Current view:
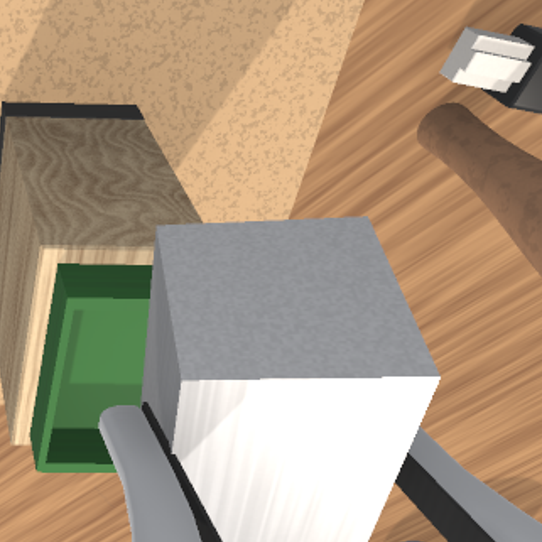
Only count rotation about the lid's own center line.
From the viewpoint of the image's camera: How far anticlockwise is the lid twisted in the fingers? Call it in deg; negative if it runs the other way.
+10
